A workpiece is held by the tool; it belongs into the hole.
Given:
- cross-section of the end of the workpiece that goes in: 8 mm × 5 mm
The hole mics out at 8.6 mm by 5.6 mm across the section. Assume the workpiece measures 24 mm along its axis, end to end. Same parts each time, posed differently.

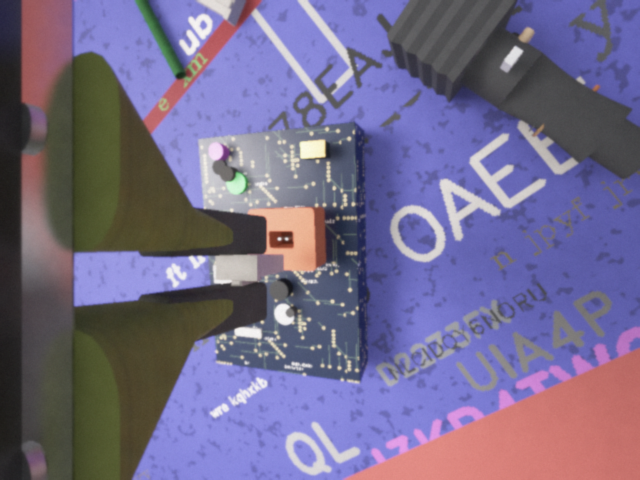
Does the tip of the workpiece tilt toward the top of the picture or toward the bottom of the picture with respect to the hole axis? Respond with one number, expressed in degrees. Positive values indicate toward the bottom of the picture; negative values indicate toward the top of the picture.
5
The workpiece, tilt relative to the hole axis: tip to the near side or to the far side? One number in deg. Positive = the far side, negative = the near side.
11
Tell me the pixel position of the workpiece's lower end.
[270, 262]

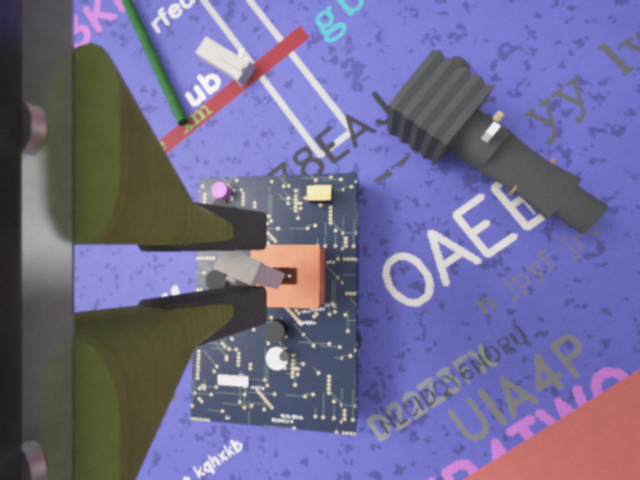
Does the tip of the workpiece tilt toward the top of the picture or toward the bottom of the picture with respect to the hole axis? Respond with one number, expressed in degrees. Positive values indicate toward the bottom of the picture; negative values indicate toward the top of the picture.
7
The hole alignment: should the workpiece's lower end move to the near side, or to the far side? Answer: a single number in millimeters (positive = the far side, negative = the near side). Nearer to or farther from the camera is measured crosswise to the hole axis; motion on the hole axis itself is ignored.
-1.4
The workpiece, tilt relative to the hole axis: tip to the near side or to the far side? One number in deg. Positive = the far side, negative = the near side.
1
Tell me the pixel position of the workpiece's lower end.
[269, 276]

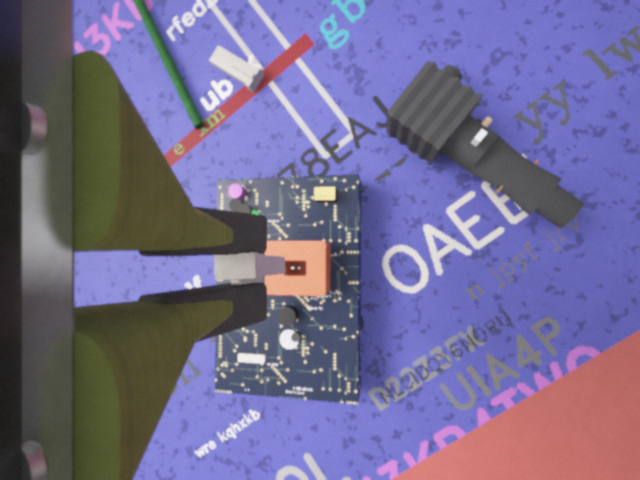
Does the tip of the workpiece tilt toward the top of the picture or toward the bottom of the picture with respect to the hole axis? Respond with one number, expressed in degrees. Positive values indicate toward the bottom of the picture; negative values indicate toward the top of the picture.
2
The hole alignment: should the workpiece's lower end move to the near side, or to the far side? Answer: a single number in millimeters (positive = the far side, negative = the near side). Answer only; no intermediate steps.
0.3
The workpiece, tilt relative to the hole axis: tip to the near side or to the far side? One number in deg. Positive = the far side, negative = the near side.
-1
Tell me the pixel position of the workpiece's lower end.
[272, 265]

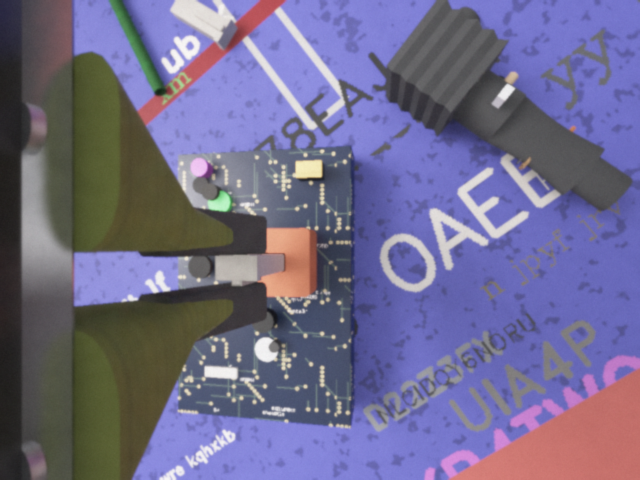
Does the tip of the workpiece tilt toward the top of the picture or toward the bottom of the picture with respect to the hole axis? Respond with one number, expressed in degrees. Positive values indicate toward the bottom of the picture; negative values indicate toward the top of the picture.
0
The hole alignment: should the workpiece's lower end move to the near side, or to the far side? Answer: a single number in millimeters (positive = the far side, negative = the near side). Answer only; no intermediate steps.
0.0
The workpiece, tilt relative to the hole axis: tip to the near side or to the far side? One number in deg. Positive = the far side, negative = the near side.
0
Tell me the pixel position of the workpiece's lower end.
[270, 262]

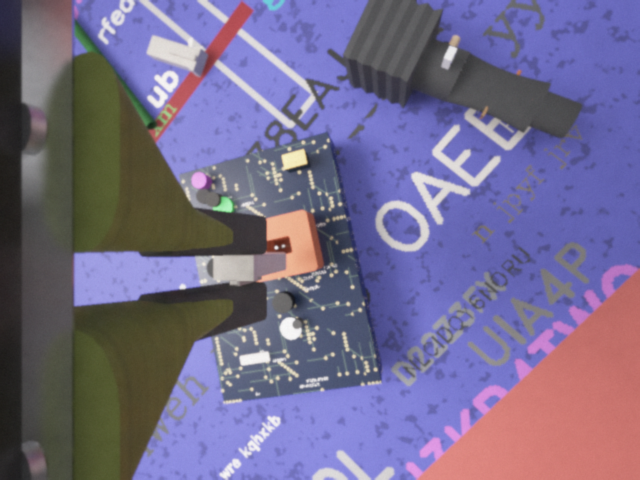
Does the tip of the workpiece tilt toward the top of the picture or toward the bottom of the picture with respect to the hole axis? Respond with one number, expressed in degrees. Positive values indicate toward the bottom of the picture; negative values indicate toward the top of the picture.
0
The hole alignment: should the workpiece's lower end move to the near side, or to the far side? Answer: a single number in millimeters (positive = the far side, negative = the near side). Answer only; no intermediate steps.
2.0
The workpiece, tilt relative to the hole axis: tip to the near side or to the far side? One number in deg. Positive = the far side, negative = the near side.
-2
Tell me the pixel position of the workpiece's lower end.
[273, 261]

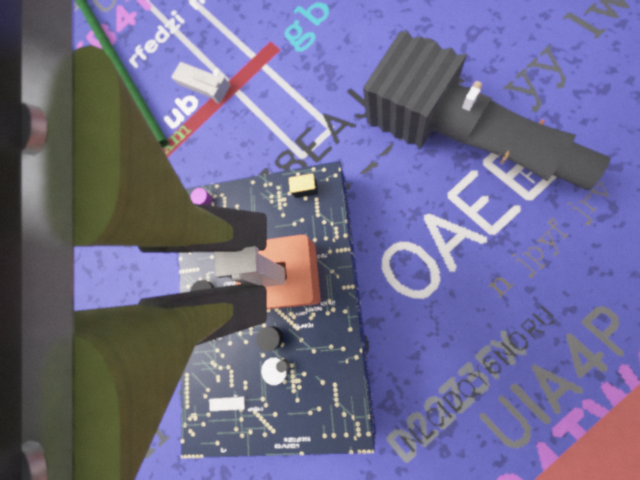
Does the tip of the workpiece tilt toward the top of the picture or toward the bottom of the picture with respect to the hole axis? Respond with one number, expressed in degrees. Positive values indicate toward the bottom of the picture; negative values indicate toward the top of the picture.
2
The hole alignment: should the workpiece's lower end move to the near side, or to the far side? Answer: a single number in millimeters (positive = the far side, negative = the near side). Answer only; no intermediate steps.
0.5
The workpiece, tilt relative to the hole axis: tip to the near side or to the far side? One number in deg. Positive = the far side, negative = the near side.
-1
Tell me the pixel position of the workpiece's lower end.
[271, 277]

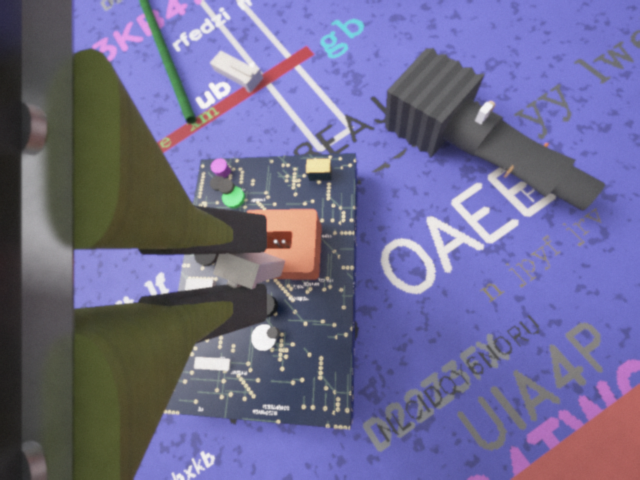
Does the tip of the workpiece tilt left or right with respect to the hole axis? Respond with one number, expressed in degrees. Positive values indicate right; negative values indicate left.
2
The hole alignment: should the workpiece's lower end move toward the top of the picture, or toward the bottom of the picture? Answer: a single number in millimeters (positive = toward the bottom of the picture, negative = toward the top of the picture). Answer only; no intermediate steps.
-7.9
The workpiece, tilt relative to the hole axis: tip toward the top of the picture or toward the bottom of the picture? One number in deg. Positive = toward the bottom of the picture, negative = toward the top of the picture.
-17
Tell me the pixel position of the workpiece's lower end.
[270, 263]

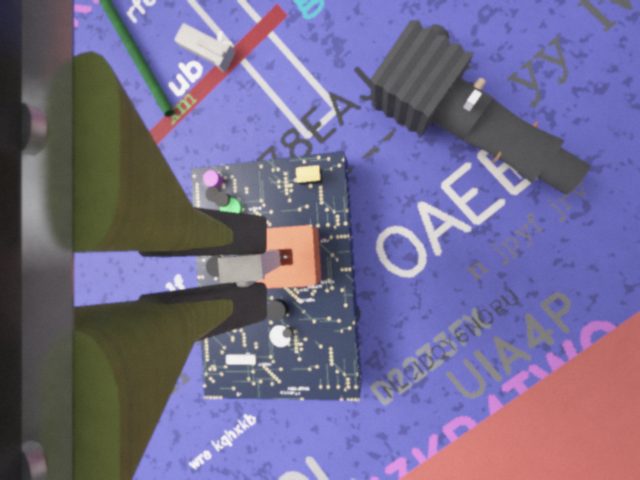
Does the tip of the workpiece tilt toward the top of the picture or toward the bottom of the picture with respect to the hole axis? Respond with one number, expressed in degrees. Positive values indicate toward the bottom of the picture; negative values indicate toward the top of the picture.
-4
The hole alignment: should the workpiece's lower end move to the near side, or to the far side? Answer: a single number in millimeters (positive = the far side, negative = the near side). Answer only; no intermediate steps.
0.0
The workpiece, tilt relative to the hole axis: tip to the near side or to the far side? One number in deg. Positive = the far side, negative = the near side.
5
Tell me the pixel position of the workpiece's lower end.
[266, 259]
